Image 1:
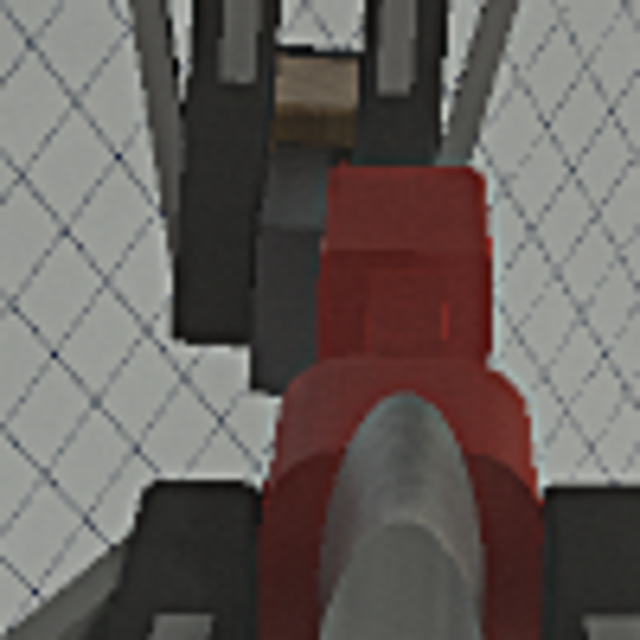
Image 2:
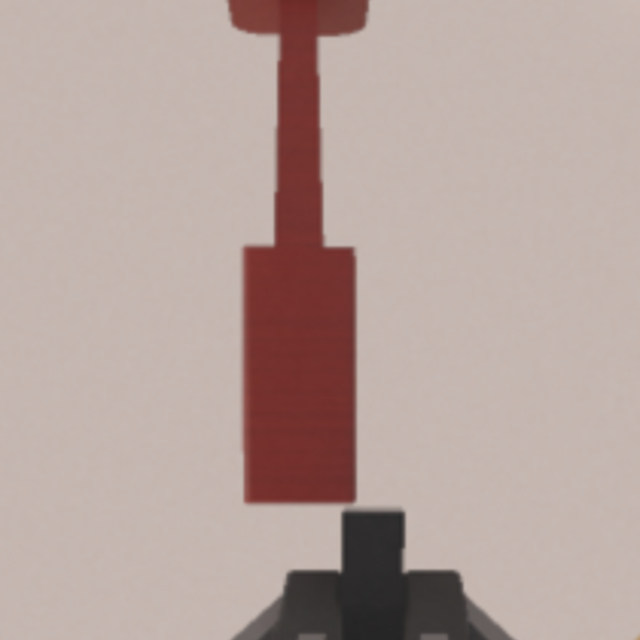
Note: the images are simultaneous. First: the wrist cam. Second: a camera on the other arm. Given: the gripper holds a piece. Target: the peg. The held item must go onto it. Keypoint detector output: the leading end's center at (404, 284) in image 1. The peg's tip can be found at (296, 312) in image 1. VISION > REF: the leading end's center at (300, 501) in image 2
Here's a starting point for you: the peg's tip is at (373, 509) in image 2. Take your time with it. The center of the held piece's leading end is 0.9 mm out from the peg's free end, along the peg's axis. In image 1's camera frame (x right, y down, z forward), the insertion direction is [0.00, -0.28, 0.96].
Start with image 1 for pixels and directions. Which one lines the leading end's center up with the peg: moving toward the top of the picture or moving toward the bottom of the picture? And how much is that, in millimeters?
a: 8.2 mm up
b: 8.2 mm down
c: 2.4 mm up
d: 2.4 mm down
d
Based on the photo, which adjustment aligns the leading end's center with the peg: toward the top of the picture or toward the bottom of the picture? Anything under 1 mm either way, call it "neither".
down
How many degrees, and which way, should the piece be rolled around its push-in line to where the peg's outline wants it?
3° clockwise.
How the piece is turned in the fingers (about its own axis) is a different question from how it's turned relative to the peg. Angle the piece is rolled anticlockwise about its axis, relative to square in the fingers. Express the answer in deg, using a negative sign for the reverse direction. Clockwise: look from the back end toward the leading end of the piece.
-1
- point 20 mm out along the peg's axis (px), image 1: (285, 393)
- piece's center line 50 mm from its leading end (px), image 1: (401, 513)
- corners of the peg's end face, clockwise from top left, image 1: (258, 224), (346, 230), (334, 400), (247, 393)
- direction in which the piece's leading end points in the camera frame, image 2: [0.00, 1.00, 0.06]
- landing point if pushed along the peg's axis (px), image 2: (300, 510)
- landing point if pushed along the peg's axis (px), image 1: (404, 281)
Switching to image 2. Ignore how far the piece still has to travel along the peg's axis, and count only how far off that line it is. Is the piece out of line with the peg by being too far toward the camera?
Yes
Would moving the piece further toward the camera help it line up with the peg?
No
